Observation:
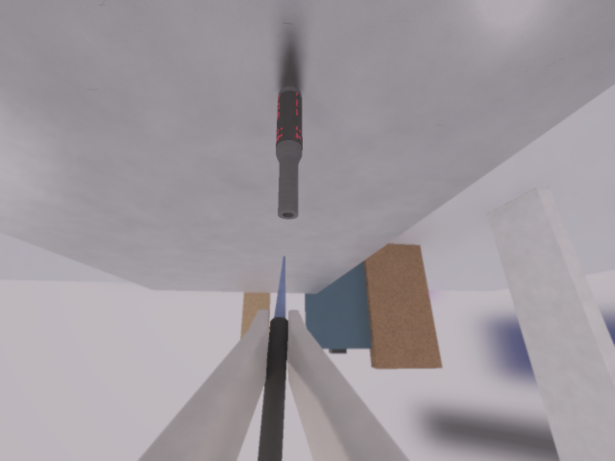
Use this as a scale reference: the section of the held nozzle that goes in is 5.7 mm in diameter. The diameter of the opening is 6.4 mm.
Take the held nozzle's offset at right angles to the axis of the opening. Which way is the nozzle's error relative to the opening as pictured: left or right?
Left

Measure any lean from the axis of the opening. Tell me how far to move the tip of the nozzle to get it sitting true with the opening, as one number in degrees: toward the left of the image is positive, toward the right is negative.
2°

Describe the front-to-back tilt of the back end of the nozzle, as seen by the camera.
Leaning toward the camera
